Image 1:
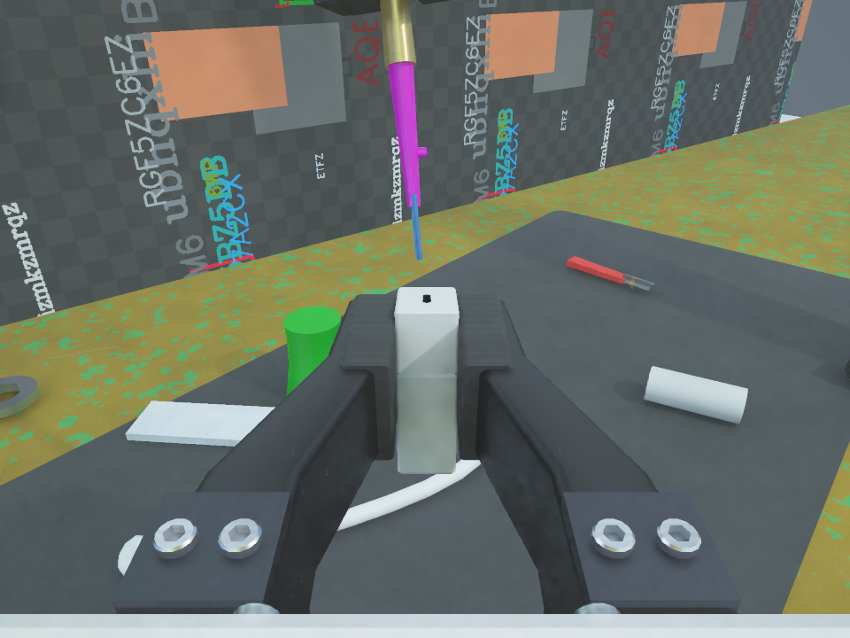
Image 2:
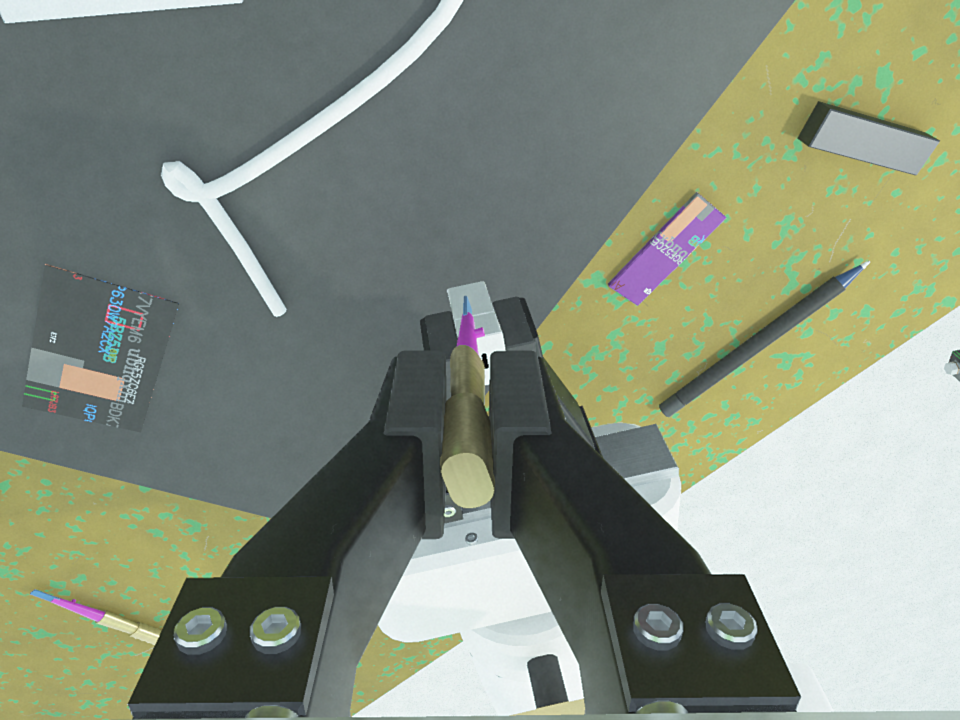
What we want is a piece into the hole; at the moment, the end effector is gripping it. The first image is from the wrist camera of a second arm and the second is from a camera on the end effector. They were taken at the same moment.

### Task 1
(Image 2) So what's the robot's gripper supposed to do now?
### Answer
Swing the piece's back end 4.8 deg right and 7.7 deg away from the camera, pivoting on its tip. Twist it 7.8 deg clockwise, as seen from its back end. Shift the piece 21.6 mm away from the camera. Then guide it straight in.

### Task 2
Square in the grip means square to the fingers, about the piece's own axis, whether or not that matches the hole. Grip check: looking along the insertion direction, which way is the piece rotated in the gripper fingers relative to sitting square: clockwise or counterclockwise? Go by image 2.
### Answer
Counterclockwise

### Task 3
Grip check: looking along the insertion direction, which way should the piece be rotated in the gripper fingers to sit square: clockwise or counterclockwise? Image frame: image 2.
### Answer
Clockwise
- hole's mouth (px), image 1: [426, 298]
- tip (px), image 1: [419, 258]
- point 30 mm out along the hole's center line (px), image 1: [426, 154]
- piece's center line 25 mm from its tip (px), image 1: [409, 154]
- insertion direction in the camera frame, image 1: [0.00, 0.94, 0.35]
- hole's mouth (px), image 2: [485, 361]
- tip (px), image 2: [467, 303]
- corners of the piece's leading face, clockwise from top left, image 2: [462, 296], [466, 294], [472, 311], [468, 312]
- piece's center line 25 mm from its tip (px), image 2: [467, 336]
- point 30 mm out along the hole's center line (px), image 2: [500, 417]
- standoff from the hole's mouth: 3.3 mm
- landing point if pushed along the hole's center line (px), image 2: [466, 298]
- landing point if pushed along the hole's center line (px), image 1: [419, 271]
